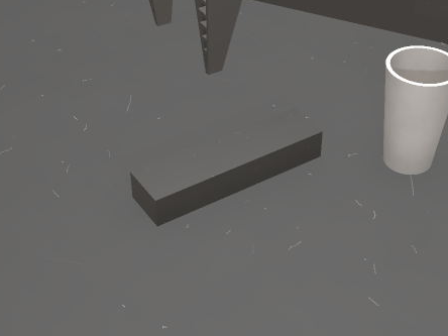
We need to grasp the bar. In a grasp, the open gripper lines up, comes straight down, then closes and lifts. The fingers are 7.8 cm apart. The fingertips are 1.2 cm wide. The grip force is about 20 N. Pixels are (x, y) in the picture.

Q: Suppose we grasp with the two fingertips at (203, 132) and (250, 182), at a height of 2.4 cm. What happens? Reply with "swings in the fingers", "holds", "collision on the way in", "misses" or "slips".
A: holds
